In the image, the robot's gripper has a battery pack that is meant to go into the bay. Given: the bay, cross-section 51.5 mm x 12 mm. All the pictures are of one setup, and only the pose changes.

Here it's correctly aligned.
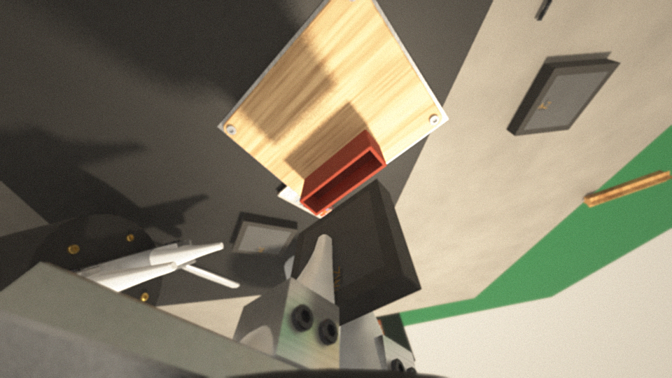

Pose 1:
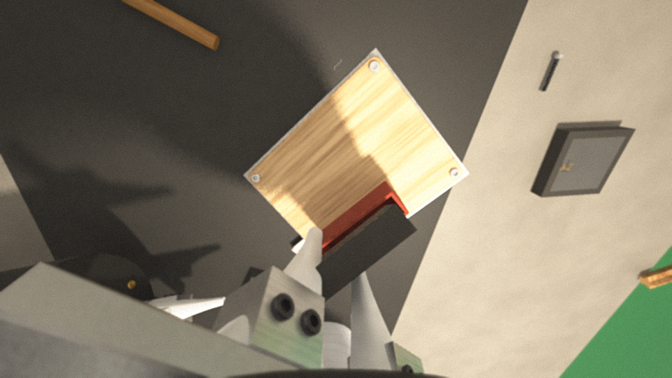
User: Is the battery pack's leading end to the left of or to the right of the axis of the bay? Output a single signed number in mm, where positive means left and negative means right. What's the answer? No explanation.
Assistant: 3.5
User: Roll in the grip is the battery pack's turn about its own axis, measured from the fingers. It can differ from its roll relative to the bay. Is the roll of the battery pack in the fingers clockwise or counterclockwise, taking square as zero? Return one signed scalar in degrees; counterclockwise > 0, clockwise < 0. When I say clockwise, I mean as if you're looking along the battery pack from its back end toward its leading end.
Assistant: -6
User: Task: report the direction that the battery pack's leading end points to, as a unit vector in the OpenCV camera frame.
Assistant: [0.14, 0.05, 0.99]

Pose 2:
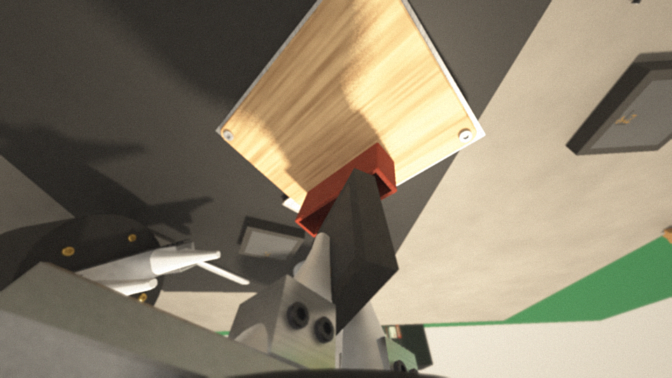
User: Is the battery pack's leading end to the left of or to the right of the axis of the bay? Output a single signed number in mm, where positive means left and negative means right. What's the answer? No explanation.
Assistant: 0.0
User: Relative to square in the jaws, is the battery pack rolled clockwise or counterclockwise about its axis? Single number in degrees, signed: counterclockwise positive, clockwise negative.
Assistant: 24
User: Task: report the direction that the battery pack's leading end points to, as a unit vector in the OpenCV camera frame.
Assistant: [0.00, -0.56, 0.83]

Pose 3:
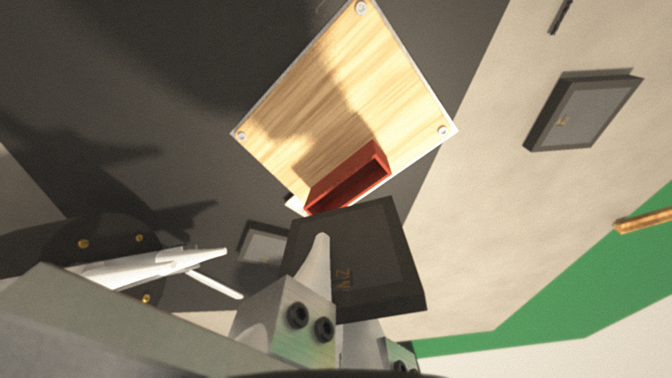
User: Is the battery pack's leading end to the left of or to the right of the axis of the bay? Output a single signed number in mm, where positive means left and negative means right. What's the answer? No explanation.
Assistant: -0.1
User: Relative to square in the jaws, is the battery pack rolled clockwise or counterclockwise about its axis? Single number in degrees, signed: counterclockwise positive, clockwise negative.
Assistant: -24
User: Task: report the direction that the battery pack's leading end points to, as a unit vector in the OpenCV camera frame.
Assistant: [0.00, -0.56, 0.83]
